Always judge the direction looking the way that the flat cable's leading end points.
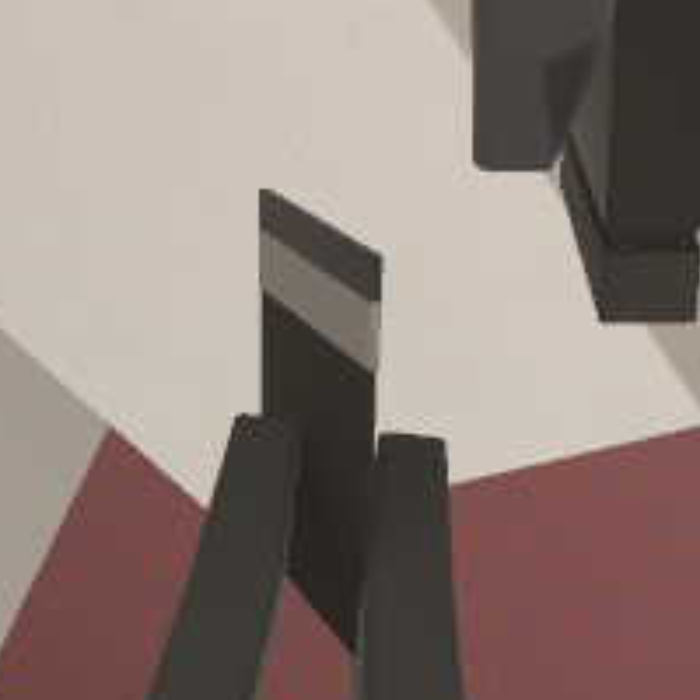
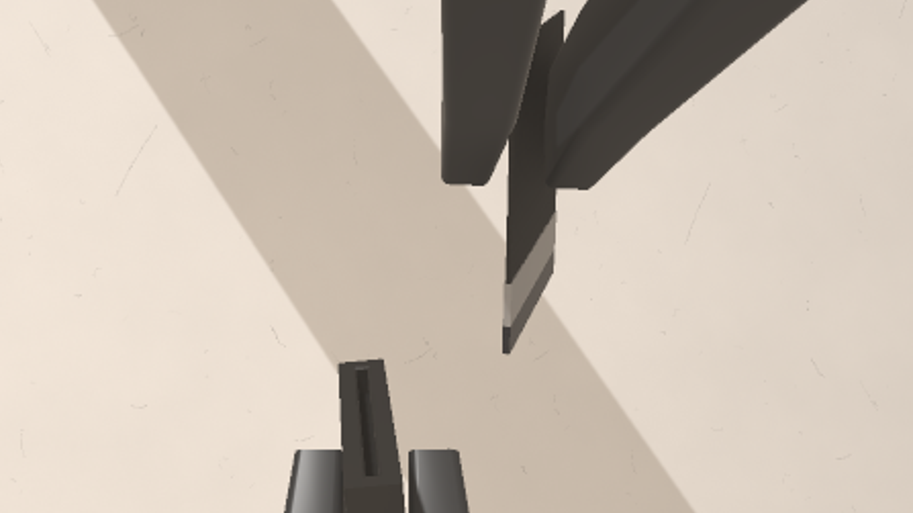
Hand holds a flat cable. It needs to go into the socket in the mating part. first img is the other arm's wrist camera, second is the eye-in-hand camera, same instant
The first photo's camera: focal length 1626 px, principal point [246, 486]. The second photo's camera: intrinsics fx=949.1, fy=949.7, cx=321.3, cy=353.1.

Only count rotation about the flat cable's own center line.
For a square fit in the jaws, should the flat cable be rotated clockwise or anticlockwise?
Anticlockwise
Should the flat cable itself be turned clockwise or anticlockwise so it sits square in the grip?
Anticlockwise
